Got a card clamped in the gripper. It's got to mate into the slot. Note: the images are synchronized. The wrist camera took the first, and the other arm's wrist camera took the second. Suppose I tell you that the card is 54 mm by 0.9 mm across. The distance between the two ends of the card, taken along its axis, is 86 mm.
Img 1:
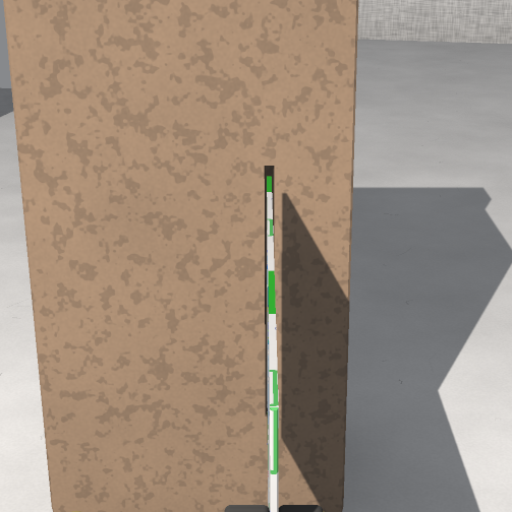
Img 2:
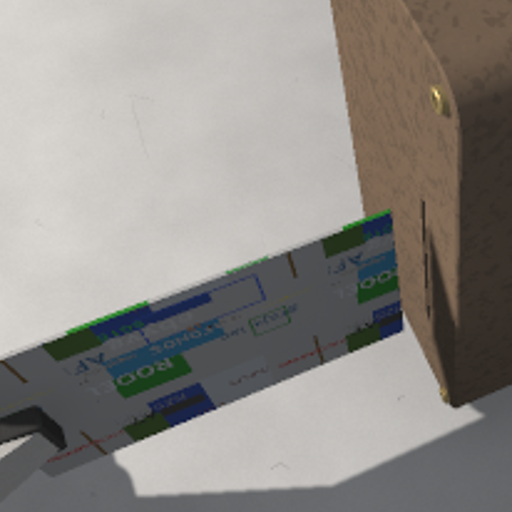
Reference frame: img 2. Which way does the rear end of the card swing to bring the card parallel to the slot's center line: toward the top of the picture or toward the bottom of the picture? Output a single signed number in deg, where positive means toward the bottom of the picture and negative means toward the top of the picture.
0
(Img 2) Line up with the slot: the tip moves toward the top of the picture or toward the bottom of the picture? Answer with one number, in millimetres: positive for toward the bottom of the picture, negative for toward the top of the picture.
0
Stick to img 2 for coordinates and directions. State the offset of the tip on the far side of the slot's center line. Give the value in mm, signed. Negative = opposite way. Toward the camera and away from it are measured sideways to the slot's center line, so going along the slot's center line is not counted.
0
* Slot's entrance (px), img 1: (269, 297)
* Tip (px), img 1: (269, 309)
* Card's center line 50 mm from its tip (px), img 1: (271, 447)
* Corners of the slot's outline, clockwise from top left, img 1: (264, 168), (274, 168), (274, 414), (265, 414)
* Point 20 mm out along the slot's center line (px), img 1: (269, 340)
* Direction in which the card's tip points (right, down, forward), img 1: [-0.01, -0.35, 0.94]
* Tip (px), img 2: (398, 276)
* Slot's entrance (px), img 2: (425, 266)
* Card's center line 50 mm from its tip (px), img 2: (176, 365)
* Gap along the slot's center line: 7 mm
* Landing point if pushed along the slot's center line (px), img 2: (425, 265)
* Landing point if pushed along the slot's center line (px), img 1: (269, 295)
